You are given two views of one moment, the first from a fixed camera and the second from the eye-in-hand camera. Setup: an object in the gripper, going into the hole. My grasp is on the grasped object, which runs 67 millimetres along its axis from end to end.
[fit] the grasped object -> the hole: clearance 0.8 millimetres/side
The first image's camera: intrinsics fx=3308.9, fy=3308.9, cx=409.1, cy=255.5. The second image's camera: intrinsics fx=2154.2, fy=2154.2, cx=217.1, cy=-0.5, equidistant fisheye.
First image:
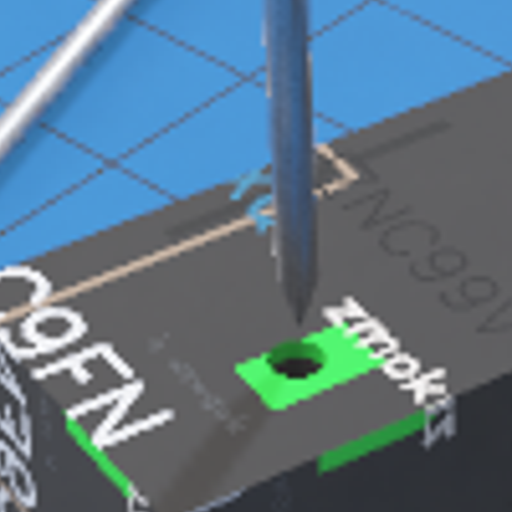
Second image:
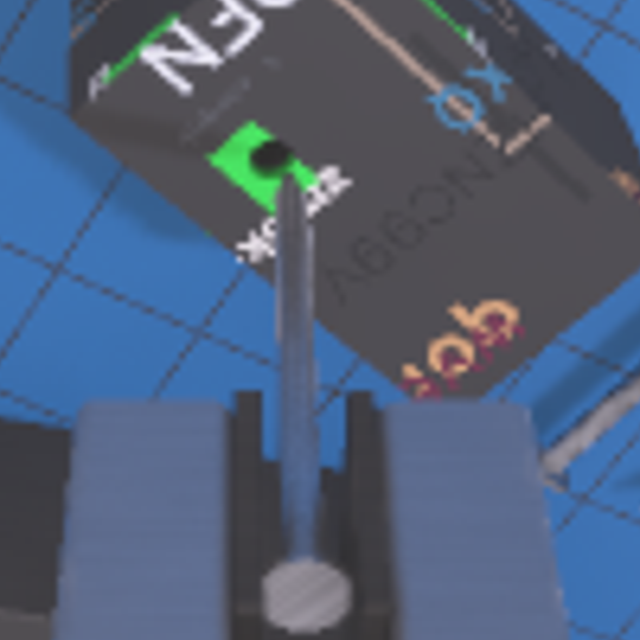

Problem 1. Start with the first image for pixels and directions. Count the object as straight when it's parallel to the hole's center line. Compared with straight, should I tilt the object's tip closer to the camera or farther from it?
Closer to the camera.

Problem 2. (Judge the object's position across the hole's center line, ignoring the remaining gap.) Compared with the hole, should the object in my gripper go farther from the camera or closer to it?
It should go closer to the camera.

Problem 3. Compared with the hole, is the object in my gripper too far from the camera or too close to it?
It's too far from the camera.
